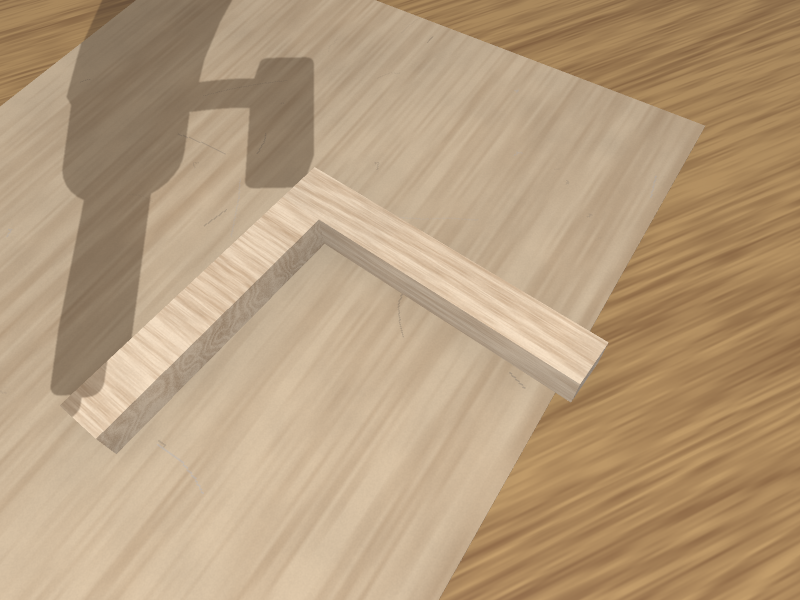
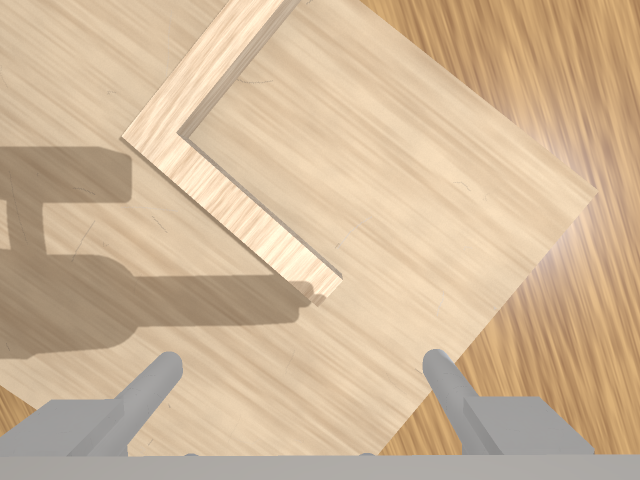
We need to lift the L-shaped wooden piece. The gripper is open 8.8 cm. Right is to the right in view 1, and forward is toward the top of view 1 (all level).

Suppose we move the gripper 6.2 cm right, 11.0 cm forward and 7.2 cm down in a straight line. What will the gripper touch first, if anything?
Nothing
